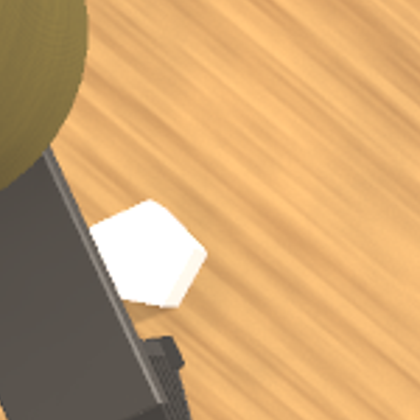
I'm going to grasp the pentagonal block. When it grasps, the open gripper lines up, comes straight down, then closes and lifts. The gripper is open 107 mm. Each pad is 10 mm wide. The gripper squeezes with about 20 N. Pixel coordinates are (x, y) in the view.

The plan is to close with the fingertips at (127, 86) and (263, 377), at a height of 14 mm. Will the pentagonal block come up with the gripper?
No
